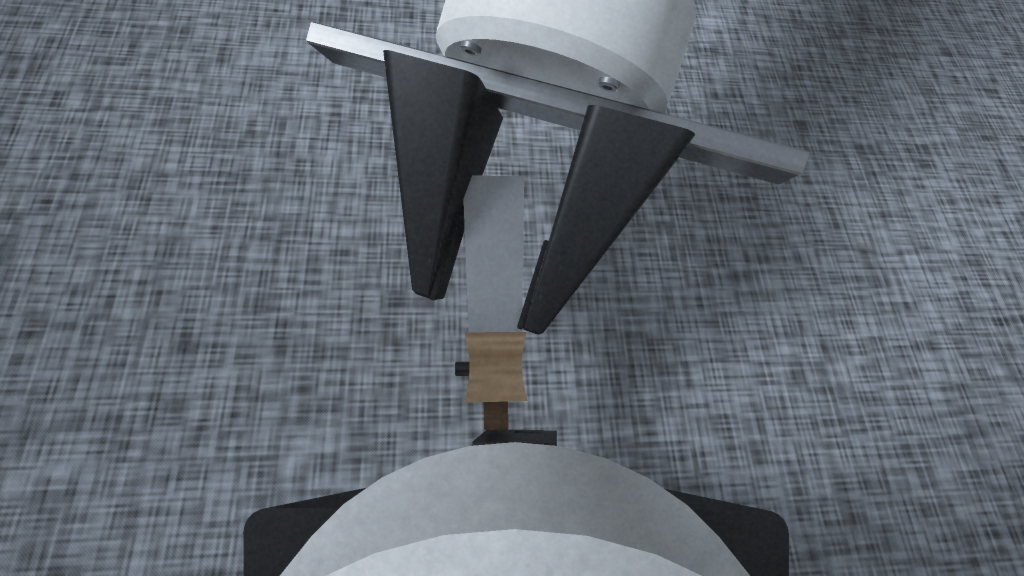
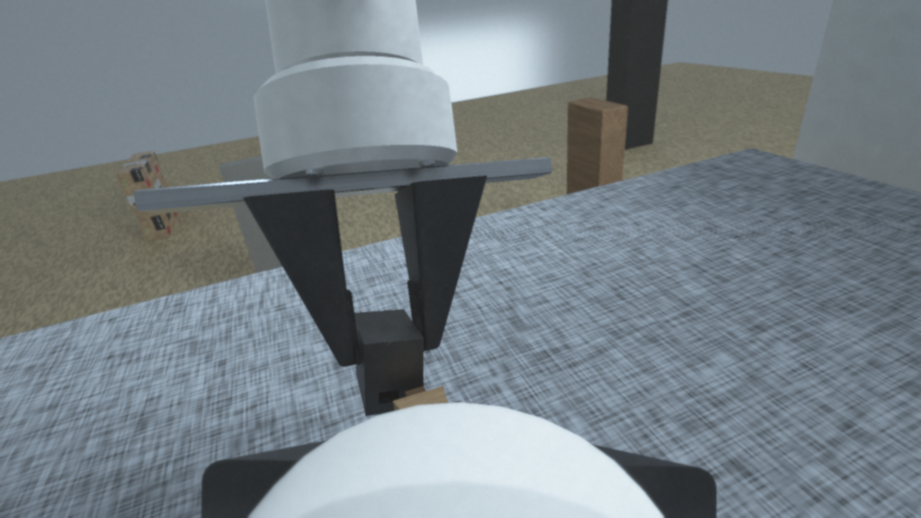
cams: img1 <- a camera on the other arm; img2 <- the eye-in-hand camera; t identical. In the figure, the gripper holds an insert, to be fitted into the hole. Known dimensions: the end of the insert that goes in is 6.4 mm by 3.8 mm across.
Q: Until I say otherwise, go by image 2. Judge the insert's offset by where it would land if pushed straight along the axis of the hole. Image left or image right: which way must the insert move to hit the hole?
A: Image left

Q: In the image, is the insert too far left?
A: No

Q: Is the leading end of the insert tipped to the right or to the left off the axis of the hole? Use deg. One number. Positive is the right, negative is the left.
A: -2

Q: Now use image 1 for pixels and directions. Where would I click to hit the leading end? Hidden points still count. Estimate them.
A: (496, 428)

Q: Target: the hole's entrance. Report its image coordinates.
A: (527, 432)

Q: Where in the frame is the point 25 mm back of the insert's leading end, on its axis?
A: (494, 335)

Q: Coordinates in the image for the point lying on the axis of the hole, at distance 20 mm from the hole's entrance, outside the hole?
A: (528, 356)

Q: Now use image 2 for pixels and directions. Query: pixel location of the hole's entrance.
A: (389, 397)

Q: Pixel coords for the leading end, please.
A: (415, 393)

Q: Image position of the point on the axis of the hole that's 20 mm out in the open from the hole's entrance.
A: (400, 428)

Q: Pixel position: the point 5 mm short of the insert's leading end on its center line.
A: (418, 400)

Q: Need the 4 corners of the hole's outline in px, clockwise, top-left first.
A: (378, 392), (399, 389), (399, 401), (378, 404)

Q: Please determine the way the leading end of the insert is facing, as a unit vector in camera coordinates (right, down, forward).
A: [-0.33, -0.18, 0.93]

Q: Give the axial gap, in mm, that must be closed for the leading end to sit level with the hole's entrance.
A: 1 mm

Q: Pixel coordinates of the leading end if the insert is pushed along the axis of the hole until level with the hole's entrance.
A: (414, 392)

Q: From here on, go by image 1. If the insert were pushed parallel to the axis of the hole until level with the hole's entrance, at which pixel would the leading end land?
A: (495, 431)

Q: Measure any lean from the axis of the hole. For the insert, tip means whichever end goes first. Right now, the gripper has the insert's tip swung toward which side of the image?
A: Right

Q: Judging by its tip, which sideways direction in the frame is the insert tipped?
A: Right
